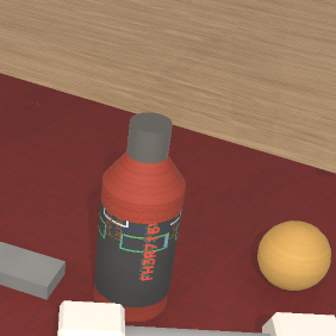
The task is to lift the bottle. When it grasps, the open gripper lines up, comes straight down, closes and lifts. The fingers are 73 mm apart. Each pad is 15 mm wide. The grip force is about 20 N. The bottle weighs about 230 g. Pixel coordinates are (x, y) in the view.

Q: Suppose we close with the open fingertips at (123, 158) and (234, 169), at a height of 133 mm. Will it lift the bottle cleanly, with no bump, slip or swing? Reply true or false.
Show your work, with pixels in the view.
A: Way in: clear.
The fingers overlap it by 21 mm from their tips.
They only catch its edge, so the first finger pushes it aside.
Answer: false
